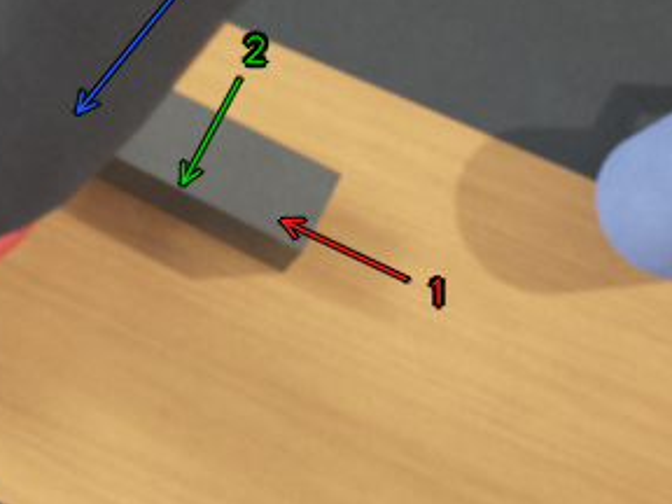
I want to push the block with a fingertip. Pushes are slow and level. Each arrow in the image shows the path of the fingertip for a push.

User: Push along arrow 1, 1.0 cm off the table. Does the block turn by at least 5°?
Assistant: No.
